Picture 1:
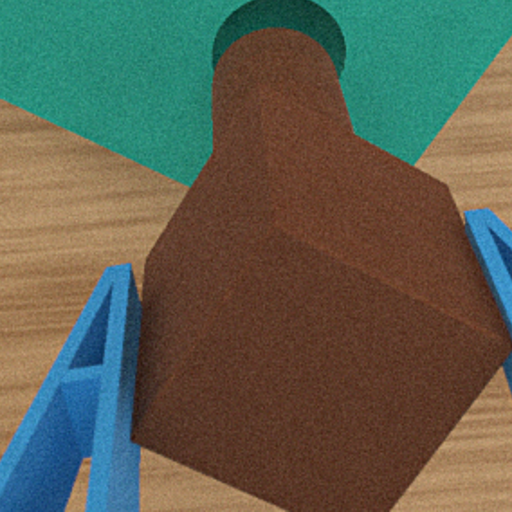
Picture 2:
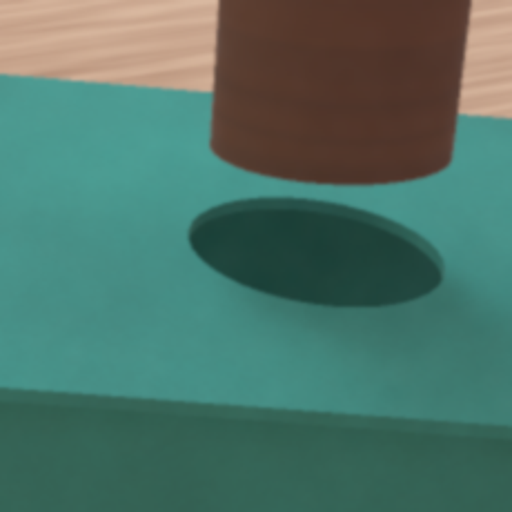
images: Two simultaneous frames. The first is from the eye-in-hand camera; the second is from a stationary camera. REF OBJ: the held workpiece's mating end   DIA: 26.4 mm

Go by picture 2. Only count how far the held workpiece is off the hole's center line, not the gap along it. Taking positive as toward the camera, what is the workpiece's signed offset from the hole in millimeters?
+2 mm

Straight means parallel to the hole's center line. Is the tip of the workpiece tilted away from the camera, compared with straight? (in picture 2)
No

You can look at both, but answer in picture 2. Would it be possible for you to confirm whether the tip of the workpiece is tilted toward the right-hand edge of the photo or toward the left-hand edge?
It is tilted toward the right-hand edge.
